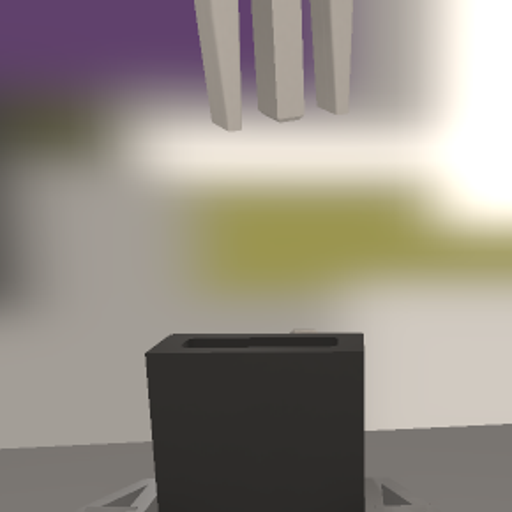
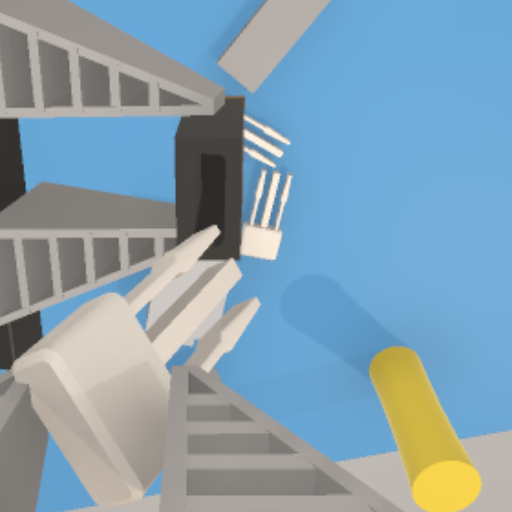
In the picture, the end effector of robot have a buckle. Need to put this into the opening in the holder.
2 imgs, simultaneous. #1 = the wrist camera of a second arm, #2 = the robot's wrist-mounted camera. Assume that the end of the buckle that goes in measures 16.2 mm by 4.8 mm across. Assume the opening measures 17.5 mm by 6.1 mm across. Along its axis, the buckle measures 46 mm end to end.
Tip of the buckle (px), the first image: (281, 117)
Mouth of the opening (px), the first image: (261, 342)
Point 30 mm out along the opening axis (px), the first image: (249, 51)
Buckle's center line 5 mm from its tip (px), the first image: (278, 67)
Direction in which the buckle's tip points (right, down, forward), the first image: [0.00, 0.81, 0.59]
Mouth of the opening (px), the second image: (208, 201)
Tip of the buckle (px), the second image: (226, 270)
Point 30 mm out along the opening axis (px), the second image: (197, 269)
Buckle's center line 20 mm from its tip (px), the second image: (172, 328)
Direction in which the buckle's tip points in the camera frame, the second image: [0.42, -0.44, 0.80]
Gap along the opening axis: 24 mm
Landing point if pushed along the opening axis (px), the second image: (230, 215)
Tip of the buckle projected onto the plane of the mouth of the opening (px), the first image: (287, 335)

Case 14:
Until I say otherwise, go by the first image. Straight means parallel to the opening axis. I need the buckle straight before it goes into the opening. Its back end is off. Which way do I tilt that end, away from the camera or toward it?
Away from the camera.

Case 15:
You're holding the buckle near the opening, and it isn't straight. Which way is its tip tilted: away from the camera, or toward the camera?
away

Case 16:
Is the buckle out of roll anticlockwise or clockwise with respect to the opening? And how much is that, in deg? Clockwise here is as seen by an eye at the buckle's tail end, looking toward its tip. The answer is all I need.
31.5° anticlockwise

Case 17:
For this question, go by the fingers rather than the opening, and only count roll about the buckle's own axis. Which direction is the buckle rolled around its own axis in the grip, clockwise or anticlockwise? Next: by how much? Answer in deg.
31.7° anticlockwise

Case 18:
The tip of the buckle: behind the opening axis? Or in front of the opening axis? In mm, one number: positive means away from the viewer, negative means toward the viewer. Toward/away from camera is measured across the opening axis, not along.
+4

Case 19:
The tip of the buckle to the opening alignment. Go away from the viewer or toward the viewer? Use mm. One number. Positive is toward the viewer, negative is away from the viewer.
+4
